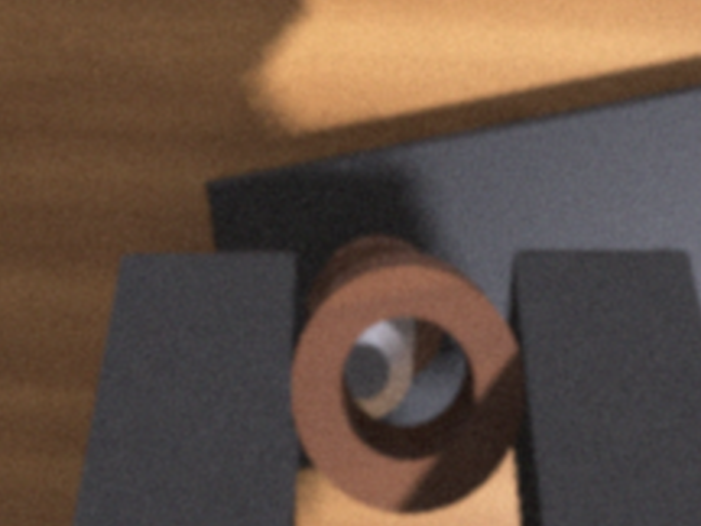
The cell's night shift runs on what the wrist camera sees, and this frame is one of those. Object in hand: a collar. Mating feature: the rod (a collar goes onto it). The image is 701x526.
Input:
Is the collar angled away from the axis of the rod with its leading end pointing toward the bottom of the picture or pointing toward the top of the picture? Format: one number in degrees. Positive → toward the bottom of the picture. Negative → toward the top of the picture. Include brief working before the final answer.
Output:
Leading end at (403, 360)
10 mm back along its center line: (407, 383)
If it were straight, that would be at (401, 386)
The difference has a component of 2.7 px toward the top of the picture
At about 14.99 px/mm, that's 2.7 / 14.99 = 0.2 mm
Its rear end leans asin(0.2 / 10) = 1° that way, so its leading end points toward the bottom of the picture
So: 1
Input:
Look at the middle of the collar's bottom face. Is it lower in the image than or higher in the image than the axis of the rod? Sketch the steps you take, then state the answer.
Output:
Leading end at (403, 360), rod at (362, 371)
Gap along the axis ≈ 19.7 mm
Pushed straight on, it lands at (406, 321)
Its miss has a component of 49.9 px toward the top of the picture
Scale that way ≈ 11.42 px/mm
Offset = 49.9 / 11.42 = 4.4 mm
So: Higher
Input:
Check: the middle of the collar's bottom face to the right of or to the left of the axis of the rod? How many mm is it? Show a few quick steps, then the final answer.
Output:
Leading end at (403, 360), rod at (362, 371)
Gap along the axis ≈ 19.7 mm
Pushed straight on, it lands at (406, 321)
Its miss has a component of 44.0 px to the right
Scale that way ≈ 10.84 px/mm
Offset = 44.0 / 10.84 = 4.1 mm
So: 4.1 mm right
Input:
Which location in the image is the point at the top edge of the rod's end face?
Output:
(362, 342)
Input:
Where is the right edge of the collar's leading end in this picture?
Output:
(507, 360)
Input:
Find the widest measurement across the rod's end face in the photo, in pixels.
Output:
58
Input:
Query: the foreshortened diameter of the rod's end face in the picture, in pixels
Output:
54
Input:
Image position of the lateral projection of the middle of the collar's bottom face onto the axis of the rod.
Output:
(351, 419)
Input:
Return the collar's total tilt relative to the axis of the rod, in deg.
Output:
2
